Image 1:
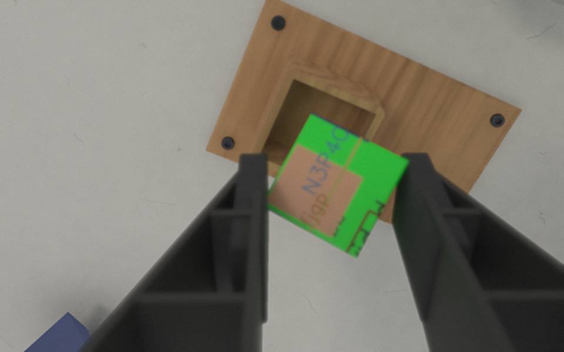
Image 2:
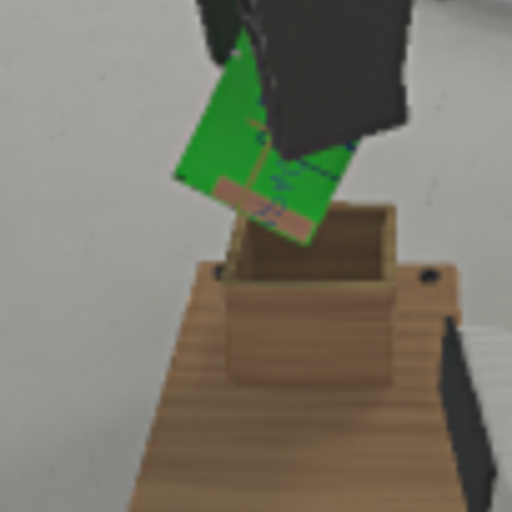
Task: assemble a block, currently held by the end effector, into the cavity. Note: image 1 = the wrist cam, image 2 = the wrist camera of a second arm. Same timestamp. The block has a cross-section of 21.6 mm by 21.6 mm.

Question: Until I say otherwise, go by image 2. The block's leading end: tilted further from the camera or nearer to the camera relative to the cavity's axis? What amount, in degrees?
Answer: nearer, 18°
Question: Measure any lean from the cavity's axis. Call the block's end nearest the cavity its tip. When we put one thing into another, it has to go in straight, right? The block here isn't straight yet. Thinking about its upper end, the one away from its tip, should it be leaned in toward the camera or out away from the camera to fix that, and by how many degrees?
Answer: In toward the camera, 18 degrees.
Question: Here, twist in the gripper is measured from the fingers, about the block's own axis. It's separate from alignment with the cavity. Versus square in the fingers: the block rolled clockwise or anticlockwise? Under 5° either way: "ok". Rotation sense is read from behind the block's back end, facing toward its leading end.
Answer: clockwise
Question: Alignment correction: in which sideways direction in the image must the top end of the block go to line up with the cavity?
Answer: Left
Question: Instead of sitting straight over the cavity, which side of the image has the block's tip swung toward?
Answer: Left
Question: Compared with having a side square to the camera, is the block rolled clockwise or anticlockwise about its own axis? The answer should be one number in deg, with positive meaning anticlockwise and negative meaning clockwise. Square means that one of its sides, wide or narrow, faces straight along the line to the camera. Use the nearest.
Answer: -1
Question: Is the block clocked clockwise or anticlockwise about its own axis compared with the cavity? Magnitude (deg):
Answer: clockwise, 3°
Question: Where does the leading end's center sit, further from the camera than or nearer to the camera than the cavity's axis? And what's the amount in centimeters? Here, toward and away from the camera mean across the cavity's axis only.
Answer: nearer, 0.85 cm
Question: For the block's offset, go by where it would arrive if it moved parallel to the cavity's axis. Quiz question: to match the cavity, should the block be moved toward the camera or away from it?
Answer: Away from it
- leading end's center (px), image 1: x=338, y=199
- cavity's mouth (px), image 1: x=316, y=136
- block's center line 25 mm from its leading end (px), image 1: x=334, y=186
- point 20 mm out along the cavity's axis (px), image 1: x=319, y=166
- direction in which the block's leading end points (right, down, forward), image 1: [0.13, 0.15, 0.98]
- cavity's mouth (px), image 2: x=312, y=242
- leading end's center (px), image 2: x=246, y=201
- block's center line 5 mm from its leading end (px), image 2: x=261, y=172
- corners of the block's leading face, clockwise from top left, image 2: x=171, y=178, x=193, y=161, x=313, y=221, x=307, y=247
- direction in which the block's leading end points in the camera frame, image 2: [-0.44, 0.87, 0.22]
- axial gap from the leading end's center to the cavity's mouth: 1.28 cm
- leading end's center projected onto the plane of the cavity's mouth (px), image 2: x=251, y=272
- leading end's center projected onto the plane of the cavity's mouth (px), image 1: x=334, y=177
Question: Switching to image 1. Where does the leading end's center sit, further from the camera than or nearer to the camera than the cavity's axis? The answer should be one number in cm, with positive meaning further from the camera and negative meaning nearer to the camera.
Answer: 1.28
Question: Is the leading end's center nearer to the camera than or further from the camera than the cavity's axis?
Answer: further
